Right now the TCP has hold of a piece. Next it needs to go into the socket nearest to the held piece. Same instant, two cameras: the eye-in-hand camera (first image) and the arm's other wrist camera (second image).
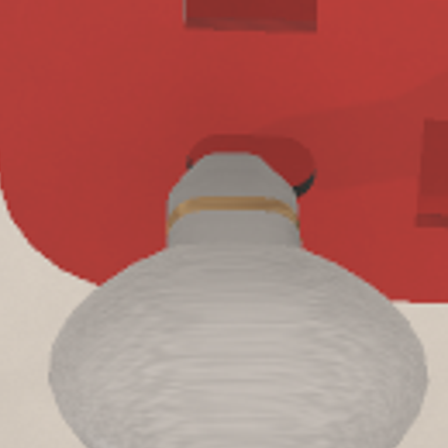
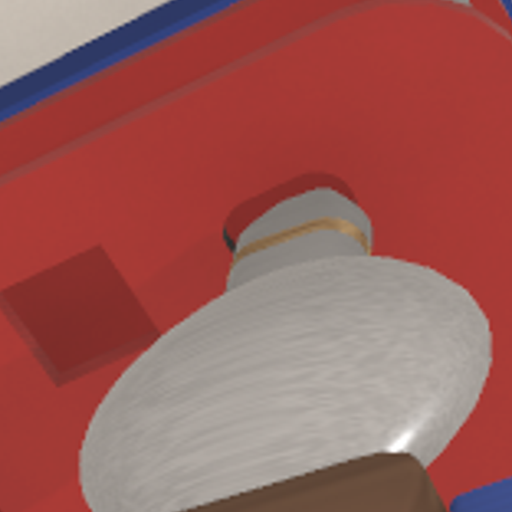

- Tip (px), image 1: [231, 171]
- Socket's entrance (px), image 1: [251, 168]
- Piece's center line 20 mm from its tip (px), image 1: [235, 271]
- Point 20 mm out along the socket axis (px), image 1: [239, 260]
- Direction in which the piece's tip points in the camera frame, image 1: [-0.04, -0.77, 0.63]
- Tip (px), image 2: [308, 213]
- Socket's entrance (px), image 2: [289, 219]
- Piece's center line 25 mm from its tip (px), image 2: [290, 330]
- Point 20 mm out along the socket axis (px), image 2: [295, 312]
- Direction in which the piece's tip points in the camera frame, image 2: [0.11, -0.48, 0.87]
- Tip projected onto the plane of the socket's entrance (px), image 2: [308, 210]
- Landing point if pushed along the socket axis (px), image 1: [231, 168]
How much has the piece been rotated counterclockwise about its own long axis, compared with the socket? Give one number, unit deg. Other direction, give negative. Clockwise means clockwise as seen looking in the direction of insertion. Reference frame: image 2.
-2
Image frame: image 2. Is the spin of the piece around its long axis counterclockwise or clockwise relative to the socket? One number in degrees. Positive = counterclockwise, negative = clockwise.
-2
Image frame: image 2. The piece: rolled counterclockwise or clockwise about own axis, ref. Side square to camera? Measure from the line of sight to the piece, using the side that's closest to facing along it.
Counterclockwise
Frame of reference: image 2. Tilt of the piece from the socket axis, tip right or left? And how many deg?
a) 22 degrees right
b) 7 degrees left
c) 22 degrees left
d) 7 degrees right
d
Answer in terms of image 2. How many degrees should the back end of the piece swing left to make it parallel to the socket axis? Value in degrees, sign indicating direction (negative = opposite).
-7
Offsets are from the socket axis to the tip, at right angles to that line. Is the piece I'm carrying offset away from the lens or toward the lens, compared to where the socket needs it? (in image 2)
It's offset toward the lens.
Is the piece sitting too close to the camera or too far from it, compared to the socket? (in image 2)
Too close
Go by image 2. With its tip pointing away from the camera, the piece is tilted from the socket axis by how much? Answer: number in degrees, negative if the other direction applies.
+1
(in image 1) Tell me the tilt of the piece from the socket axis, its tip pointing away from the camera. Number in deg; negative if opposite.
-2
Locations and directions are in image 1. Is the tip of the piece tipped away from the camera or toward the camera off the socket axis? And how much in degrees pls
2 degrees toward
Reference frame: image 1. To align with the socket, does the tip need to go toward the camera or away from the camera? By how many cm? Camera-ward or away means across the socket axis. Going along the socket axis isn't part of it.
0.0 cm
